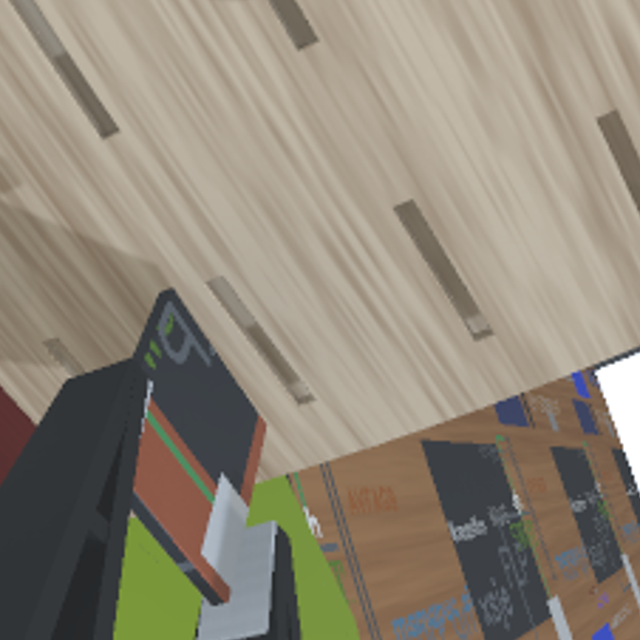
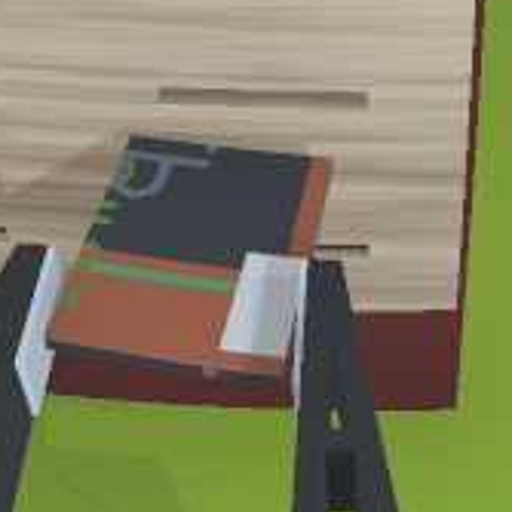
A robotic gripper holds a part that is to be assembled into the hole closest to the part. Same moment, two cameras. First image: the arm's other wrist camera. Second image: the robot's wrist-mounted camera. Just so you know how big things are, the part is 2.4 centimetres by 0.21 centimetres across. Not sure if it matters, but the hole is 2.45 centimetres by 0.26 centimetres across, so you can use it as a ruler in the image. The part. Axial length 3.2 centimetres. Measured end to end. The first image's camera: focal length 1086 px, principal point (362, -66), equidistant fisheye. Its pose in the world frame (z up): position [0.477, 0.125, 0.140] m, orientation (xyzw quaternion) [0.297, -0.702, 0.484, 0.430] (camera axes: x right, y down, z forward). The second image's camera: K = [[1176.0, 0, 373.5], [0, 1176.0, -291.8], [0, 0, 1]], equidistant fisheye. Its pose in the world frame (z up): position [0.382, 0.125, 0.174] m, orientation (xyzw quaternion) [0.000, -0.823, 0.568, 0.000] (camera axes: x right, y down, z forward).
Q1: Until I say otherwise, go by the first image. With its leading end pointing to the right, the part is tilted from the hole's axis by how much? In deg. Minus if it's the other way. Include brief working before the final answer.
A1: Leading end at (214, 360)
30 mm back along its center line: (165, 523)
If it were straight, that would be at (185, 544)
The difference has a component of 22.8 px to the left
At about 9.43 px/mm, that's 22.8 / 9.43 = 2.4 mm
Its back end leans asin(2.4 / 30) = 5° that way, so its leading end points to the right
Answer: 5
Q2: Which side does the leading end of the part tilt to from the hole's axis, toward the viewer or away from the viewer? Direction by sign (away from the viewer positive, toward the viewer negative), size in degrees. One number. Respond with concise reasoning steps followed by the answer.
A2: Leading end at (214, 360)
30 mm back along its center line: (165, 523)
If it were straight, that would be at (185, 544)
The difference has a component of 15.6 px toward the viewer
At about 5.4 px/mm, that's 15.6 / 5.4 = 2.9 mm
Its back end leans asin(2.9 / 30) = 6° that way, so its leading end points away from the viewer
Answer: 6
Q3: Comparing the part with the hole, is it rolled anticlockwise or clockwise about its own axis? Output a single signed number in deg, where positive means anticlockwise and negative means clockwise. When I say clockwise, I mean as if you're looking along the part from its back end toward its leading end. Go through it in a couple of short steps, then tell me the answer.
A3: Across its leading end, its midline runs from (207, 363) to (221, 358)
Matched to the hole, that would run from (207, 363) to (221, 358)
So it's rolled about 0°
Answer: 0
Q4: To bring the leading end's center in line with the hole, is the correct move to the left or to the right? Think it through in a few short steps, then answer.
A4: Leading end at (214, 360), hole at (261, 344)
Gap along the axis ≈ 4.5 mm
Pushed straight in, it lands at (218, 337)
Its miss has a component of 43.9 px to the left
Scale that way ≈ 7.64 px/mm
Offset = 43.9 / 7.64 = 5.7 mm
Answer: Right
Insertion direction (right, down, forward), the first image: [0.00, -0.35, 0.93]
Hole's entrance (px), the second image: (262, 99)
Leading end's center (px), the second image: (230, 152)
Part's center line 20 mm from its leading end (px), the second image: (188, 277)
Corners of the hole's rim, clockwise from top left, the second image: (157, 88), (366, 92), (366, 109), (160, 105)
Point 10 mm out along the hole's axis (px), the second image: (254, 156)
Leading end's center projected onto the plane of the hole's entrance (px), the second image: (234, 127)
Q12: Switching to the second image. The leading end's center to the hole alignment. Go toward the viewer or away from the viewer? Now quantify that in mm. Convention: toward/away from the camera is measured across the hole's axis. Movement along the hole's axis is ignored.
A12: Toward, 5.0 mm
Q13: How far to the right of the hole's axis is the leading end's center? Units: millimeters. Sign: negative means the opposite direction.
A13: -2.8
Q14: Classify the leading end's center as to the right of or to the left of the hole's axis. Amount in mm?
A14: Left, 2.8 mm
